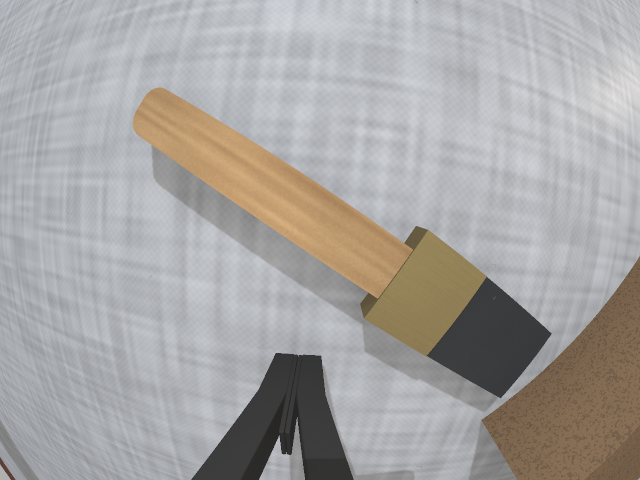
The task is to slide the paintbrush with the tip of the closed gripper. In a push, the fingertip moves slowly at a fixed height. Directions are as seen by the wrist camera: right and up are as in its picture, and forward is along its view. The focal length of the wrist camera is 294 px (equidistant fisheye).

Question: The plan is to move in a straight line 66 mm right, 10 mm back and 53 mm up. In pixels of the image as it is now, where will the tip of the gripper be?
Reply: (492, 217)

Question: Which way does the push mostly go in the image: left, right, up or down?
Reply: right

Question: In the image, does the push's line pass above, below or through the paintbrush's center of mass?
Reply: Below it

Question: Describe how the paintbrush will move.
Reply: It slides, and turns counterclockwise by about 35° (seen from above).

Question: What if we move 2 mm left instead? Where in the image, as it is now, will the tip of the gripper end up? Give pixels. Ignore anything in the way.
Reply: (293, 366)

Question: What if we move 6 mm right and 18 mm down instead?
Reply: (315, 407)
